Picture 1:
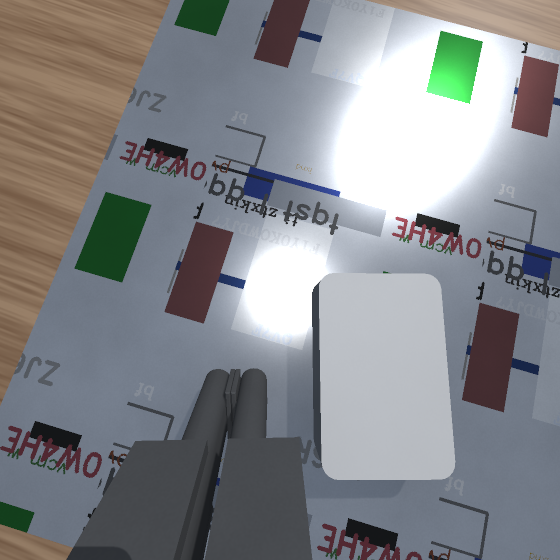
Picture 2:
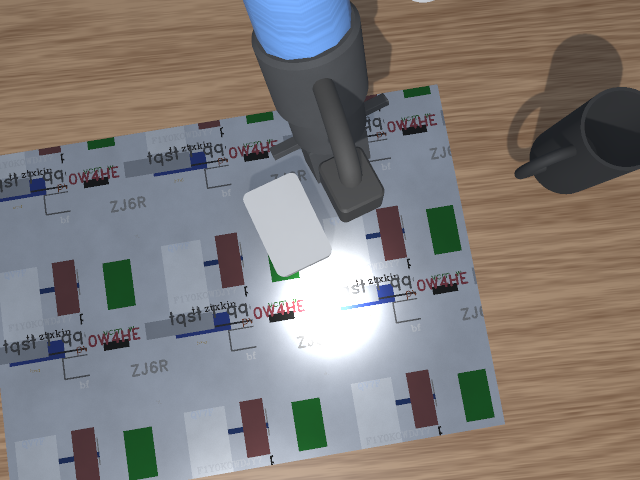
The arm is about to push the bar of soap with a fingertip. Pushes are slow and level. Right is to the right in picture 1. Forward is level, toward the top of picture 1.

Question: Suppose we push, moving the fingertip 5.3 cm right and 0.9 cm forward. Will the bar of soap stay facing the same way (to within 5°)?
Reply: Yes.
